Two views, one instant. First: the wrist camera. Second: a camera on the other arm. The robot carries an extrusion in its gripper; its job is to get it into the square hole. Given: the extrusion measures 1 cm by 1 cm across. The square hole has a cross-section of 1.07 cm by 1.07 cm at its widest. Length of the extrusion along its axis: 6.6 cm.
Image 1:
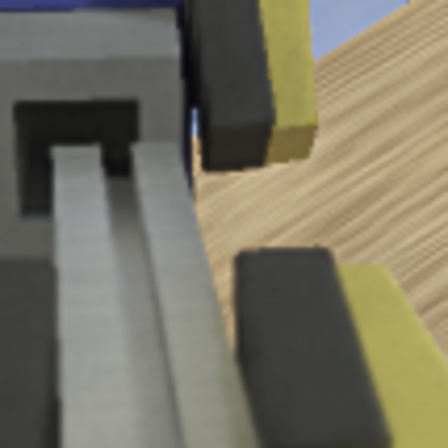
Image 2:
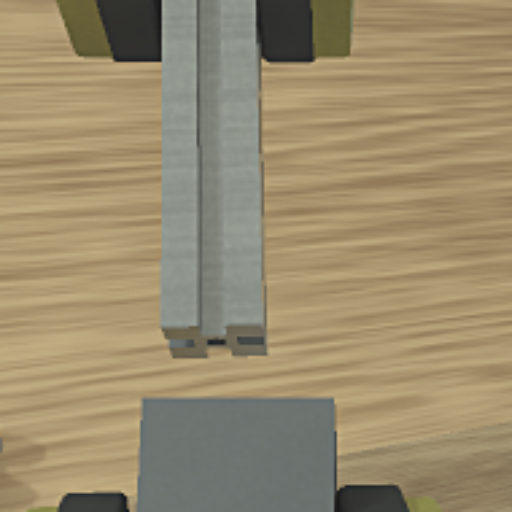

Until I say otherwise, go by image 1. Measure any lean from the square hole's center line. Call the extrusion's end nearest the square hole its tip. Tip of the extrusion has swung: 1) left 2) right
1
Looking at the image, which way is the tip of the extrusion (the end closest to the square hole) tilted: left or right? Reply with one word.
left
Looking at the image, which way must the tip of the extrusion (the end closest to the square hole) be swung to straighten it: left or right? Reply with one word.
right
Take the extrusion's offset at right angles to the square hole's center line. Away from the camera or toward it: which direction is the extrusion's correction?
Toward the camera.
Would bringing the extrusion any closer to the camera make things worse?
No
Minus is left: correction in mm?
-3.4 mm
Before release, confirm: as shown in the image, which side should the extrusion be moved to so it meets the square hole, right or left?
Left
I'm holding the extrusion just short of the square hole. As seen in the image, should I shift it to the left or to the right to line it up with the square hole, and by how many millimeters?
To the left, 3.4 mm
